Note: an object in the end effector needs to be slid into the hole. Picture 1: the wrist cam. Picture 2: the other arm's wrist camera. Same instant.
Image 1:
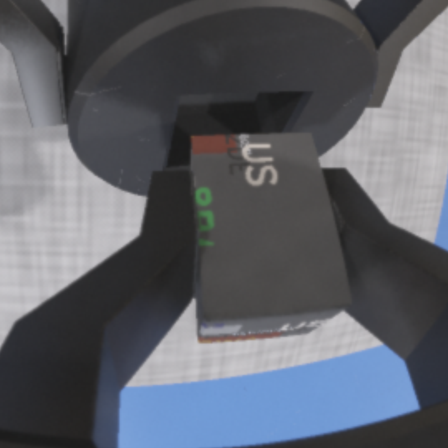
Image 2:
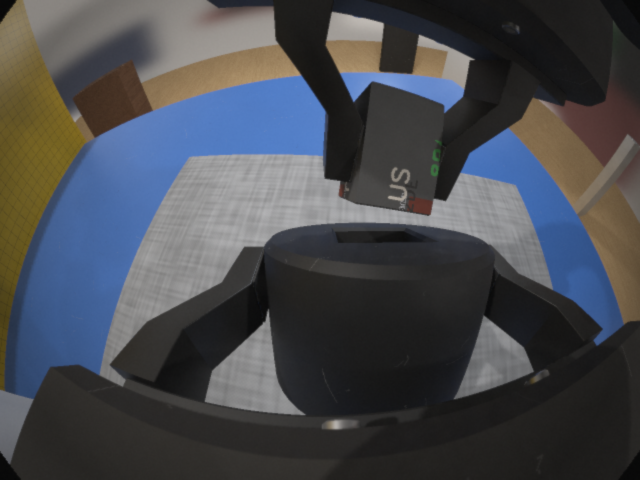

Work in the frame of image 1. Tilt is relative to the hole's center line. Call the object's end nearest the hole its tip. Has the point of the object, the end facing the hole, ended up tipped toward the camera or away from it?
Away from it
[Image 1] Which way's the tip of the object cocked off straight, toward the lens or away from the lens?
Away
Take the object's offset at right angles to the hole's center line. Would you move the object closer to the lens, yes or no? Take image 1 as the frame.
No
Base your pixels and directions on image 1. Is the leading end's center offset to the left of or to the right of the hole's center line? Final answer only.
right
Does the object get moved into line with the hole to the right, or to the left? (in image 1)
left
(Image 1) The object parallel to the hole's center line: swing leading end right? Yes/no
no
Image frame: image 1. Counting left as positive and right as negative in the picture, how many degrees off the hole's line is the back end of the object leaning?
6°
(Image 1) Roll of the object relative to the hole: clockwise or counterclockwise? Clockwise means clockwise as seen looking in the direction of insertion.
counterclockwise
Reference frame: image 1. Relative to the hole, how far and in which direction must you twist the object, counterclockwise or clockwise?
Twist it 8° clockwise.
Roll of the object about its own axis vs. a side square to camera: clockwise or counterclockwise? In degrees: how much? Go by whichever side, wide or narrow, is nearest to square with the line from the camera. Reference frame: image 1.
clockwise, 13°
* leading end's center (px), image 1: (245, 167)
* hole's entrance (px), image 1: (232, 135)
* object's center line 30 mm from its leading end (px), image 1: (262, 295)
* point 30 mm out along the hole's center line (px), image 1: (265, 252)
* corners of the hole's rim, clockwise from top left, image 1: (181, 99), (307, 94), (268, 162), (166, 171)
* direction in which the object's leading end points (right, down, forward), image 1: [-0.02, -0.82, 0.57]
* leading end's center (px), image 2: (380, 205)
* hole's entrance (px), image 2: (378, 233)
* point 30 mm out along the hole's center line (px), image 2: (378, 148)
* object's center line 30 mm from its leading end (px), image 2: (392, 120)
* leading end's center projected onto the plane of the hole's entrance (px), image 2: (379, 234)
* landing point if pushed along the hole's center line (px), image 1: (234, 131)
